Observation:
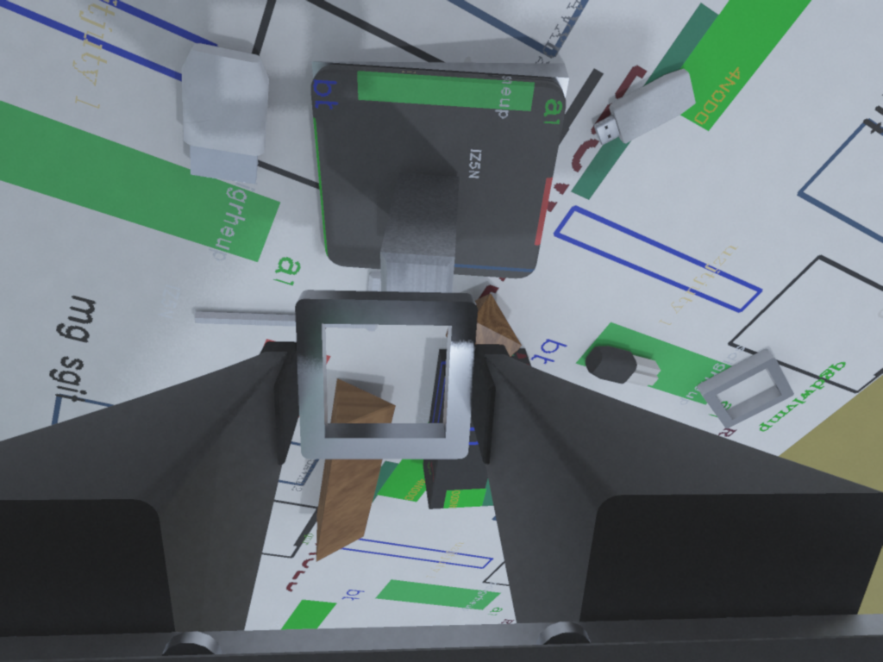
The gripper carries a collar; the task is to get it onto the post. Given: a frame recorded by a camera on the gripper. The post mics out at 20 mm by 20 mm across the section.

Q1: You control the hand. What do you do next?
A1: Tilt the collar's rear end 4 degrees to the left and 21 degrees further from the camera, pivoting on its leading end. Shift the collar 4.2 mm to the right. Then guide it straight on.
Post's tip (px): x=416, y=288
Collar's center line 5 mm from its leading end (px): x=386, y=379
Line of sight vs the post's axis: 37 degrees
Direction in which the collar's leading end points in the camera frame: [-0.07, -0.35, 0.94]
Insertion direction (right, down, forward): [0.05, -0.65, 0.76]
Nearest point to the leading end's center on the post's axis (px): x=404, y=376
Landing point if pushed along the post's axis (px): x=401, y=283
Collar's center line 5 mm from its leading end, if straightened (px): x=384, y=386
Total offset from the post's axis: 4.3 mm
